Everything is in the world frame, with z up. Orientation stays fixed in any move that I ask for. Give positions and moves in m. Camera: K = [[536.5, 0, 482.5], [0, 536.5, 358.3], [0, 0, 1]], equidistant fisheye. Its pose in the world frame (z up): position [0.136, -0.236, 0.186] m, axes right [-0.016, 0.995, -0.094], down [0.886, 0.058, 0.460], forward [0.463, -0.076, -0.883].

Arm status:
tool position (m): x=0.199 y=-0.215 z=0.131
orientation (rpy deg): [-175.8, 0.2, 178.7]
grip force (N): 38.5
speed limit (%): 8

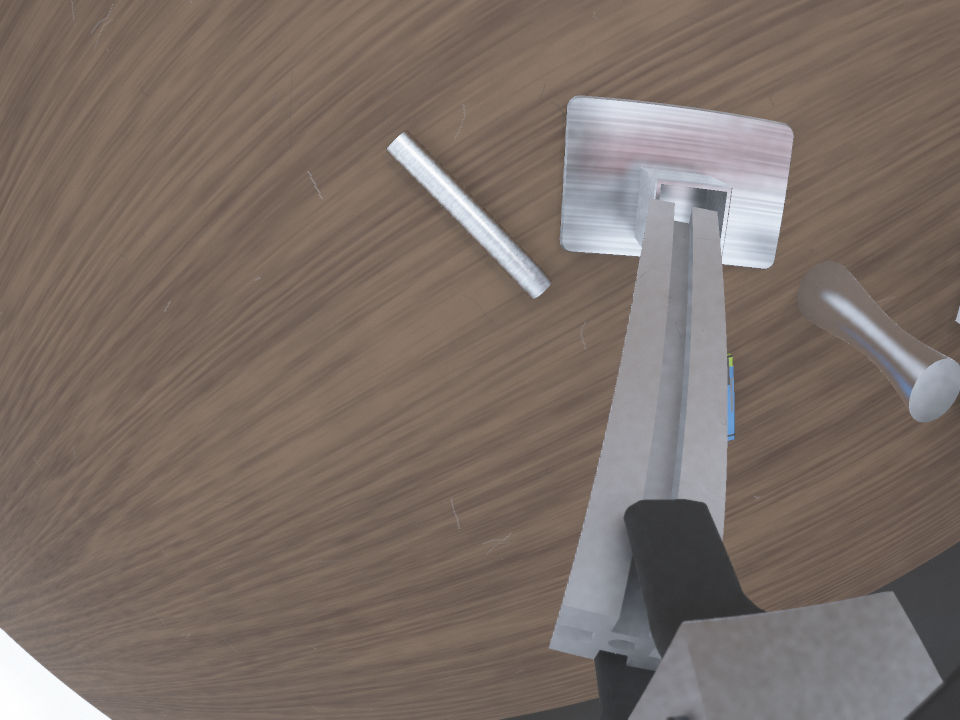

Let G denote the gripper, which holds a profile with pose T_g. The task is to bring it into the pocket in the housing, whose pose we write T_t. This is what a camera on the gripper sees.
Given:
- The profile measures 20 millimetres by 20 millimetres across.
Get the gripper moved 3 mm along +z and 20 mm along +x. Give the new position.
x=0.219 y=-0.215 z=0.134
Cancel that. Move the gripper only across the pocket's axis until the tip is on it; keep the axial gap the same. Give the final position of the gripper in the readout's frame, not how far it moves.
x=0.196 y=-0.210 z=0.131
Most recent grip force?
38.5 N
